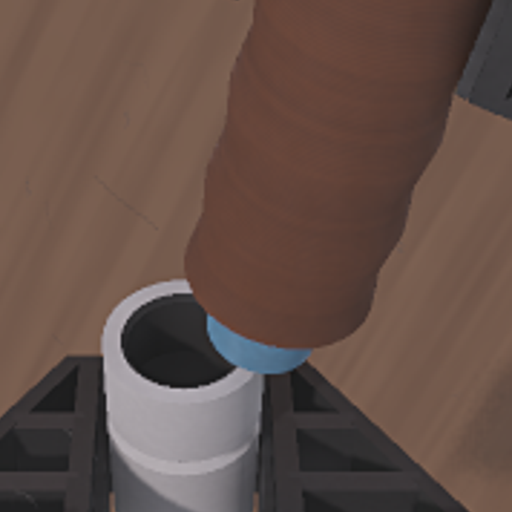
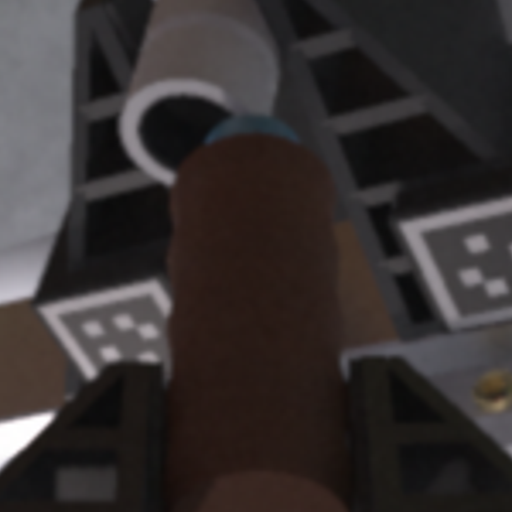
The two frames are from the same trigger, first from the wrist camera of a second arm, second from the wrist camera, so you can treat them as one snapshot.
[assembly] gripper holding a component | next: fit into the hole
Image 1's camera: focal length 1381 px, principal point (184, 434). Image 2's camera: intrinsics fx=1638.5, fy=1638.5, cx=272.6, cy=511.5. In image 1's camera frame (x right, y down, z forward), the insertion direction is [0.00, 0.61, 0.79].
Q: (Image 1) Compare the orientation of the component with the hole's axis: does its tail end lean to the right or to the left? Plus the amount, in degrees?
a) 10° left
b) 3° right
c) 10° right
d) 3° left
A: c

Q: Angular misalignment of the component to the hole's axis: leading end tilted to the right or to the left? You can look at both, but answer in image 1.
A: Left

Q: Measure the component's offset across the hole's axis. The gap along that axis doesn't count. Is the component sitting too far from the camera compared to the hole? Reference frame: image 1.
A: No

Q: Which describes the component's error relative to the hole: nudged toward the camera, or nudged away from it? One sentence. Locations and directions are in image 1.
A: It's nudged toward the camera.

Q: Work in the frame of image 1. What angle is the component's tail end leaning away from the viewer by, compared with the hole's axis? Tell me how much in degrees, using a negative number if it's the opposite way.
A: 0

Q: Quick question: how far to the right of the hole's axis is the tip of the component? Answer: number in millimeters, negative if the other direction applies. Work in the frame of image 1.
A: 6.2

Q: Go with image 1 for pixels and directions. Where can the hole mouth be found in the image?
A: (184, 339)

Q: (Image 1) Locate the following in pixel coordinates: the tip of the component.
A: (259, 333)

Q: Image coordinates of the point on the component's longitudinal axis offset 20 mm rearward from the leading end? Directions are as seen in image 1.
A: (323, 145)

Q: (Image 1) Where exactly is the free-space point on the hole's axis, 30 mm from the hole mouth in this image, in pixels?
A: (184, 36)

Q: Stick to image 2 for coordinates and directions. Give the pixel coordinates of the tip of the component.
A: (252, 151)

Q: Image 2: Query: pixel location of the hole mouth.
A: (191, 137)

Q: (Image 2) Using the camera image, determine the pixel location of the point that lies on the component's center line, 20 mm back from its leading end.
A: (254, 300)

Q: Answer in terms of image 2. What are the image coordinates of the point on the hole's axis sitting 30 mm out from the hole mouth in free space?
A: (130, 378)

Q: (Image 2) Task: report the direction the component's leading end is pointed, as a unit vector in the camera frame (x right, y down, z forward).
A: [-0.02, -0.77, 0.63]

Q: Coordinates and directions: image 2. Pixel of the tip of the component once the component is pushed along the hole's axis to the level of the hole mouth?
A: (256, 133)

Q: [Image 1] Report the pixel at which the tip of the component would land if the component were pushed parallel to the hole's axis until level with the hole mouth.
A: (258, 353)
